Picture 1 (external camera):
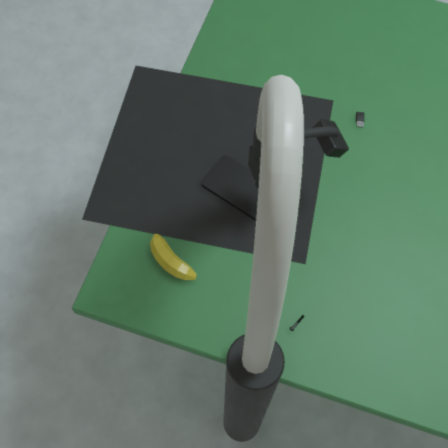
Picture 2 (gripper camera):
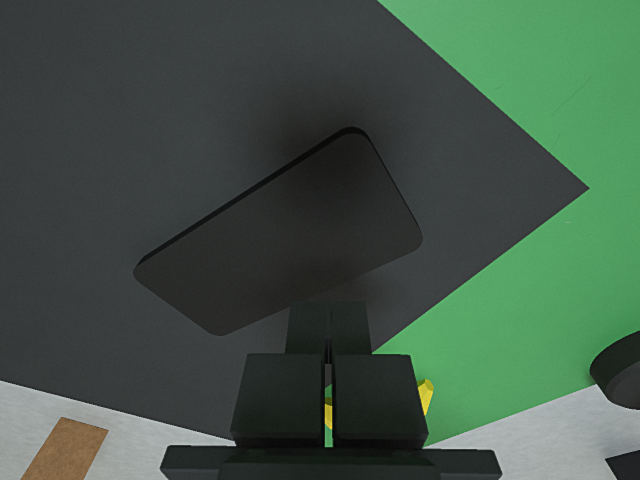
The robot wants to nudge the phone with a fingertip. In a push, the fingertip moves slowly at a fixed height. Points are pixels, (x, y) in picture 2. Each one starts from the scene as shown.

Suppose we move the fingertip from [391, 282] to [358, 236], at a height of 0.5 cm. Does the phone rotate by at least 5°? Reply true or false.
true

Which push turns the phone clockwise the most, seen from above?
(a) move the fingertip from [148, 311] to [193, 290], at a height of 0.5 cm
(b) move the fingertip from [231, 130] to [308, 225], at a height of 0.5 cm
(b)

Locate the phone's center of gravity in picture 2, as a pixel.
[271, 254]
